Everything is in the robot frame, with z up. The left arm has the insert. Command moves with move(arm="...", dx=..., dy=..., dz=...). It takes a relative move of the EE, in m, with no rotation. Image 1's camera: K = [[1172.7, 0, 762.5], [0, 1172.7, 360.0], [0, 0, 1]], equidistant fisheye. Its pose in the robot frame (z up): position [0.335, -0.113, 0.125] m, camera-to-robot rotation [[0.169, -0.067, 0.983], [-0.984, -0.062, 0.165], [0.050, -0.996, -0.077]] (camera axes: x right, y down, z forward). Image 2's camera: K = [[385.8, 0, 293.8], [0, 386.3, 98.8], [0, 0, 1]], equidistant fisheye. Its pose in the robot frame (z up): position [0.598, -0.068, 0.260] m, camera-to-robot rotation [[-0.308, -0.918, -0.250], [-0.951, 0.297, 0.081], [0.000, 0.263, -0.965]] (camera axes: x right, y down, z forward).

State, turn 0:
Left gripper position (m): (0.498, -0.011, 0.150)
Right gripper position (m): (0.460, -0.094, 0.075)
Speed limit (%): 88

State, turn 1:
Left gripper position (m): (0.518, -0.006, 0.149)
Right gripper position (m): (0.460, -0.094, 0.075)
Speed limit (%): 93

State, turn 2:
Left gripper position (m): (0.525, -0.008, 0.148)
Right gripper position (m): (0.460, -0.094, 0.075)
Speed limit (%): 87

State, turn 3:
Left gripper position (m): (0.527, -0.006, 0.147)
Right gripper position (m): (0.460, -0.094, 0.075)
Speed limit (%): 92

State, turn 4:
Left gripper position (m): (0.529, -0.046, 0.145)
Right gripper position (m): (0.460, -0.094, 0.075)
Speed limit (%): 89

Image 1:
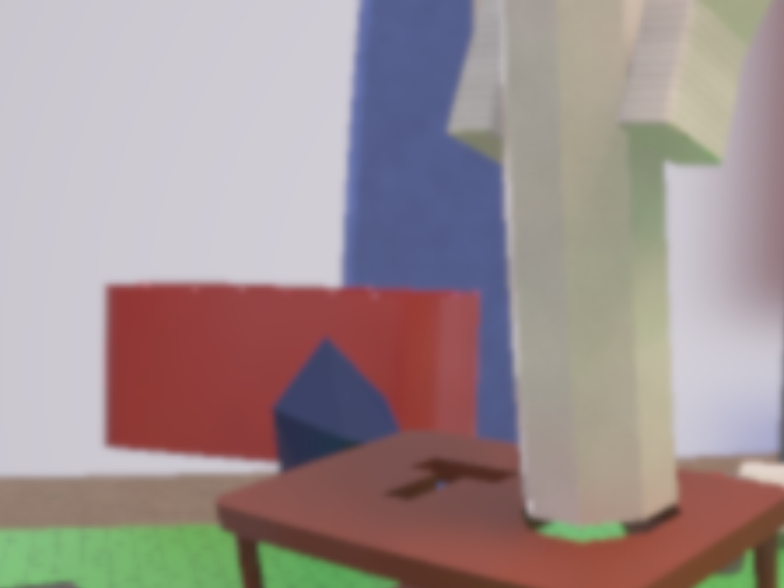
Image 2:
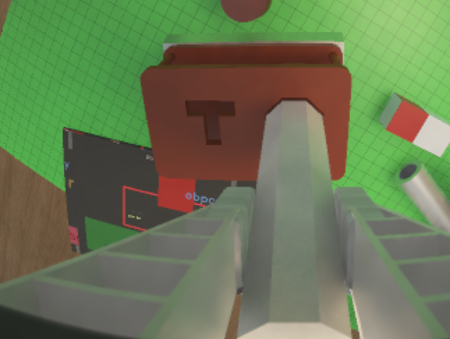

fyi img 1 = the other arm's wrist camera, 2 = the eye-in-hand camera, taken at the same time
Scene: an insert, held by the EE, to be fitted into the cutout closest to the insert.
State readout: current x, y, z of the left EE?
(0.529, -0.046, 0.145)
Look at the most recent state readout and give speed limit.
89%
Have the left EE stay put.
move(arm="left", dx=0.000, dy=0.000, dz=0.000)
